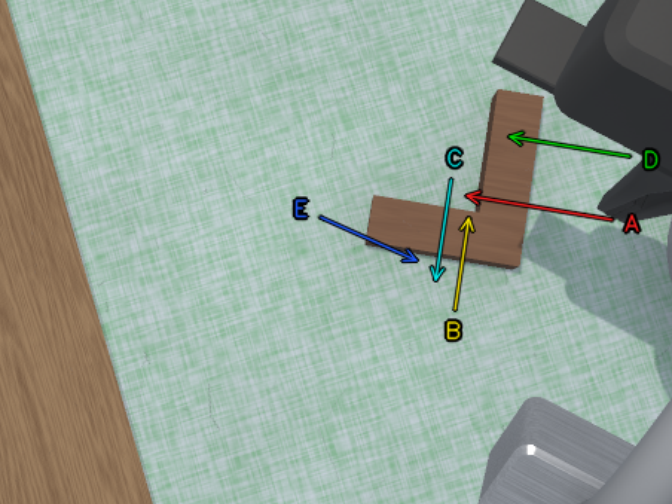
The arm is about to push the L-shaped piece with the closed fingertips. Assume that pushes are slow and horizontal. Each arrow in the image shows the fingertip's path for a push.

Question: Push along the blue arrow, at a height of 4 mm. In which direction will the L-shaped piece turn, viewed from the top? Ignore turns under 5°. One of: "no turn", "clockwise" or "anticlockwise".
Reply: anticlockwise
